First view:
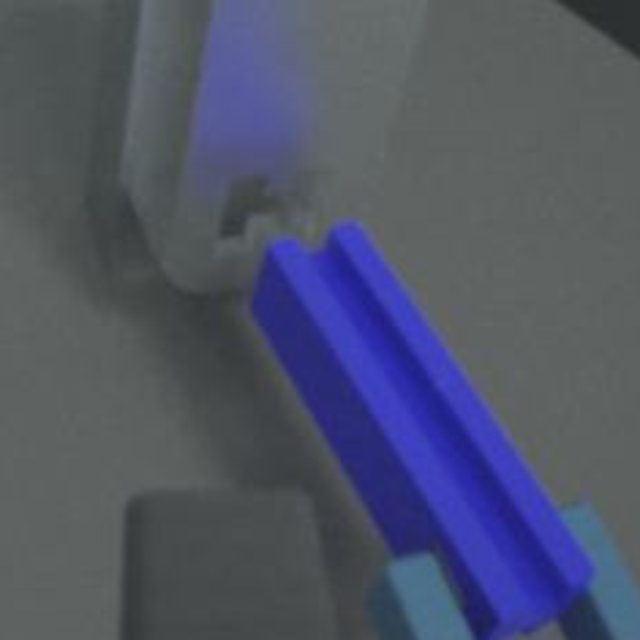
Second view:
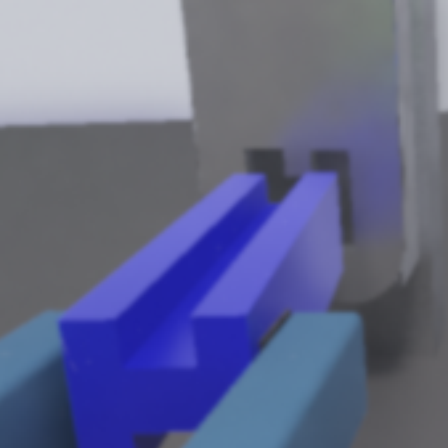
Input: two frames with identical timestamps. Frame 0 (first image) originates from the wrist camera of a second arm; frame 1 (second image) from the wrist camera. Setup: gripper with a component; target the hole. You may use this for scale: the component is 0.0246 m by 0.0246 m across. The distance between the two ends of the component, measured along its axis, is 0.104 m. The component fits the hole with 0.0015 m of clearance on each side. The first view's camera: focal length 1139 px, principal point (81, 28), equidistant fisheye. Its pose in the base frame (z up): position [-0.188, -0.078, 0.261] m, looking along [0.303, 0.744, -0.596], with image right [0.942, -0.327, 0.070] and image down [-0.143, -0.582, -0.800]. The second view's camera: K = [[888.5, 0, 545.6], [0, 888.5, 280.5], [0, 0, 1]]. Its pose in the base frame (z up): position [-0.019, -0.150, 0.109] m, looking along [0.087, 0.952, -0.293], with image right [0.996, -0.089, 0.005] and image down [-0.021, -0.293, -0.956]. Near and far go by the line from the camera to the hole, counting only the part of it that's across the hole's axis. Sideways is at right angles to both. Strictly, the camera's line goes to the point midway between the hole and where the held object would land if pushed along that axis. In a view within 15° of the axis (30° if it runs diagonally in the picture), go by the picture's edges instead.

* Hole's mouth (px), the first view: (273, 212)
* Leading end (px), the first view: (301, 265)
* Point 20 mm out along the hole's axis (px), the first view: (301, 270)
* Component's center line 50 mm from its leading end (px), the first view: (403, 423)
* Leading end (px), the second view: (289, 222)
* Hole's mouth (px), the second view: (300, 200)
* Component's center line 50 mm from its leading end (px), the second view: (247, 283)
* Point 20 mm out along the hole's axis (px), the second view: (278, 217)
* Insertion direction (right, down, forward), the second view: [0.01, -0.29, 0.96]
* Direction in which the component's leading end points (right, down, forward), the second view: [-0.11, -0.30, 0.95]
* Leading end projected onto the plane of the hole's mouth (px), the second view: (307, 208)
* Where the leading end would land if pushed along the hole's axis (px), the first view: (277, 217)
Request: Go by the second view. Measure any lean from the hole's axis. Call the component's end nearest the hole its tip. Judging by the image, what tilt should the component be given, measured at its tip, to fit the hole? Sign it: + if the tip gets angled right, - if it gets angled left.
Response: 6°
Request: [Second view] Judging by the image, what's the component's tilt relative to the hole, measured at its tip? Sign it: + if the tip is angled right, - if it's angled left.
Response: -6°
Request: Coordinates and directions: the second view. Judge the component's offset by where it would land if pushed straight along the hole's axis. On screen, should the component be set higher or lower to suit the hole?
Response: higher
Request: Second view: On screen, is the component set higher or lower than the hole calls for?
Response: lower
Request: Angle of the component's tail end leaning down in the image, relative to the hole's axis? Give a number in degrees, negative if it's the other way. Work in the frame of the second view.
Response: 0
